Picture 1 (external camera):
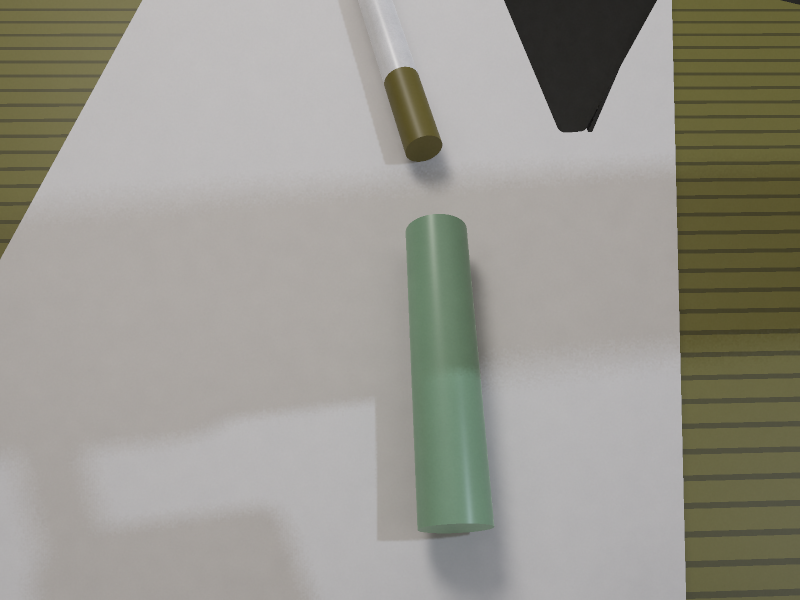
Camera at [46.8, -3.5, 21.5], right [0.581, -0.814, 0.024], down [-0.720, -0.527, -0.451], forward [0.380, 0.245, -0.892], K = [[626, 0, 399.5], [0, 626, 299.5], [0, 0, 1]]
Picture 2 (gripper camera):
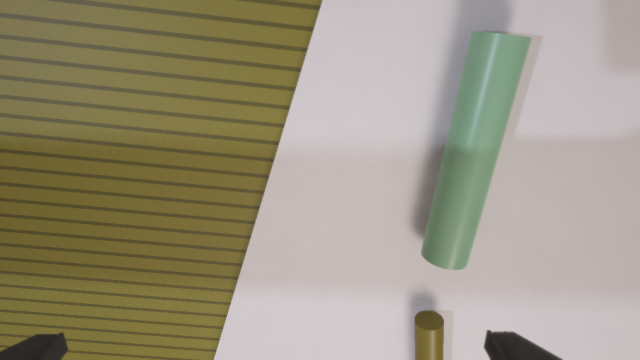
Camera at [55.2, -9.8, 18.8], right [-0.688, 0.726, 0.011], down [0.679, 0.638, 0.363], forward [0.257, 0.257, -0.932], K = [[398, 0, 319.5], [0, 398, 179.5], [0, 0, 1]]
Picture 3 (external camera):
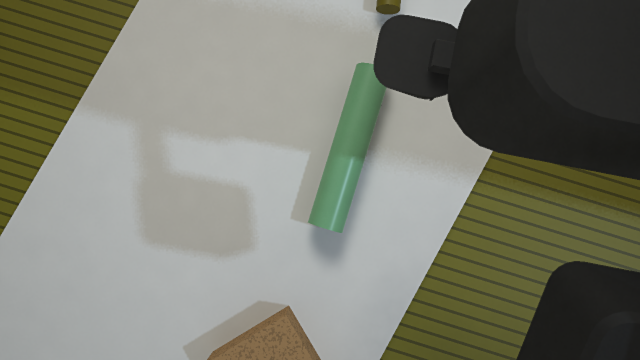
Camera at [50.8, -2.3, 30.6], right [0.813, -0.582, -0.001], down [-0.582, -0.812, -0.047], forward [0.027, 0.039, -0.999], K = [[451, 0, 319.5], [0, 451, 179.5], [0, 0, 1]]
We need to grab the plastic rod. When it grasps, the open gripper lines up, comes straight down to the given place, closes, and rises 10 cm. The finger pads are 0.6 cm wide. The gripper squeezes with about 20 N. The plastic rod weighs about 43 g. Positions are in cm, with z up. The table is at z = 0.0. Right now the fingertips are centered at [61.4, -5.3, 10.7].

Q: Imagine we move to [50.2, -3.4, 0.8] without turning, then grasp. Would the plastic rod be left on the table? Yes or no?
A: No

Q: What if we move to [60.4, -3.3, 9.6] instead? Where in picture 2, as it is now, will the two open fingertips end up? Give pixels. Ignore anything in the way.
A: [167, 332] and [538, 330]

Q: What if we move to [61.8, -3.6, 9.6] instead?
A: [133, 352] and [494, 350]

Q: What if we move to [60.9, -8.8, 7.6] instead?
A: [34, 194] and [388, 194]

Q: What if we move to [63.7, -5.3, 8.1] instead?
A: [75, 323] and [398, 321]

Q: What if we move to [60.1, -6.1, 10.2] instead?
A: [76, 280] and [498, 278]
